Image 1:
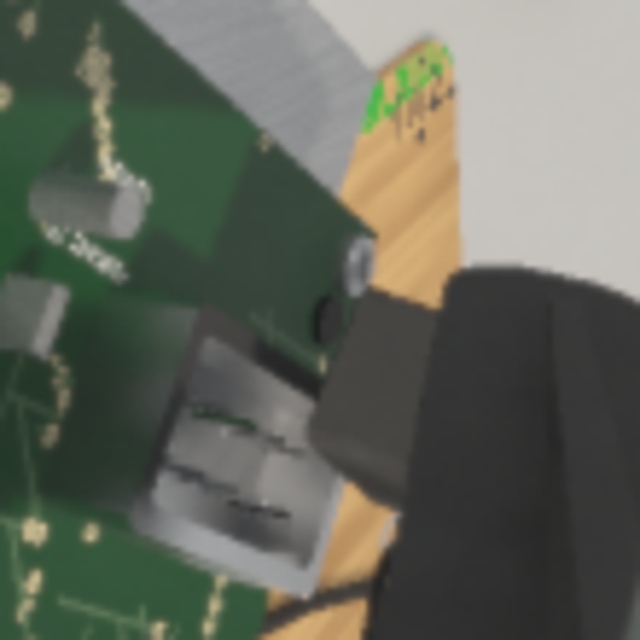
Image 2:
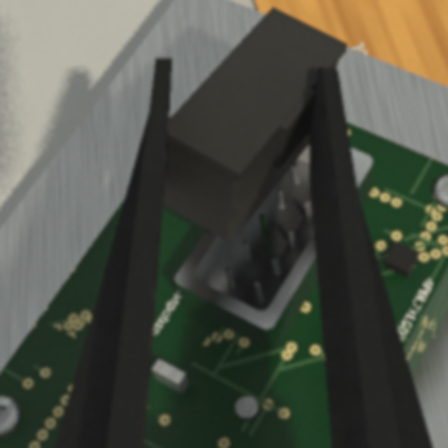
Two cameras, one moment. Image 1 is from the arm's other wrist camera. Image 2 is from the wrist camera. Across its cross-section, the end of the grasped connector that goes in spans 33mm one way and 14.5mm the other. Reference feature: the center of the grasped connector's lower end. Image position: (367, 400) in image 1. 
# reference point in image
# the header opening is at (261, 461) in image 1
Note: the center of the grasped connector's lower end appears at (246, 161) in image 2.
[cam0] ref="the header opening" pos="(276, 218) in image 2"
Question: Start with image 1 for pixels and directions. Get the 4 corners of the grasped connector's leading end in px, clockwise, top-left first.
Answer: (365, 280), (422, 370), (369, 504), (300, 436)
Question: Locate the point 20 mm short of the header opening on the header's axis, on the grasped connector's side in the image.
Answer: (460, 507)
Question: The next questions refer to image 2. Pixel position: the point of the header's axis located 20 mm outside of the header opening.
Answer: (266, 160)
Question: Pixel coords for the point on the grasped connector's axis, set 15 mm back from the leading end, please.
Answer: (254, 106)
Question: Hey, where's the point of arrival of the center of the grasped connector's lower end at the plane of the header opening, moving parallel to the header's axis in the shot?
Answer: (249, 178)
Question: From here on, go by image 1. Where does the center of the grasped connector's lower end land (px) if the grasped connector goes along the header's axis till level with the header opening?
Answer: (308, 388)
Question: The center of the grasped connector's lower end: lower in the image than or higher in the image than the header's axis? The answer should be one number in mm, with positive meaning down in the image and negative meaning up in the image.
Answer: -7
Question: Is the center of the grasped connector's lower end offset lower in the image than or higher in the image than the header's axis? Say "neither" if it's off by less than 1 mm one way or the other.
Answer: Higher
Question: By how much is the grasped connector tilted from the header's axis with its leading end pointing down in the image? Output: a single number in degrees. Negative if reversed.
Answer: -7
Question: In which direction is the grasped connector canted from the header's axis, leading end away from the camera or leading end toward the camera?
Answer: Toward
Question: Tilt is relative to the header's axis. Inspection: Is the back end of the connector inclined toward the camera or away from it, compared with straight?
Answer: The back end is inclined 10° away from the camera.
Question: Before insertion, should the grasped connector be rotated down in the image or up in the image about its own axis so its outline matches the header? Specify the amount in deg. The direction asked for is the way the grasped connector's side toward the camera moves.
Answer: 1° down
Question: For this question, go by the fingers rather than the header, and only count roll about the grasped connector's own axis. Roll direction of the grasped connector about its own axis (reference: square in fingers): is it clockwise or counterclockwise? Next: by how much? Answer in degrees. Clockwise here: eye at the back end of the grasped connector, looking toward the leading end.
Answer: 31° clockwise
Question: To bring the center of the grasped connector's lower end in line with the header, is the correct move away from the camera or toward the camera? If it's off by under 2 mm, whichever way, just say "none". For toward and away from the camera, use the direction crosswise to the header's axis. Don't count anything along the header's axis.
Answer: Toward
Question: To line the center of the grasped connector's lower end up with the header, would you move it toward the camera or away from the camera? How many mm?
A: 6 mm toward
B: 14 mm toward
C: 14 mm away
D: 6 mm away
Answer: A
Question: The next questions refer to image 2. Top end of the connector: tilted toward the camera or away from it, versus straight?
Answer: Away
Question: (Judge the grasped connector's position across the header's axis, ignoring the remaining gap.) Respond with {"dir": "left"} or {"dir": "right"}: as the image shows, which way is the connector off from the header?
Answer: {"dir": "left"}
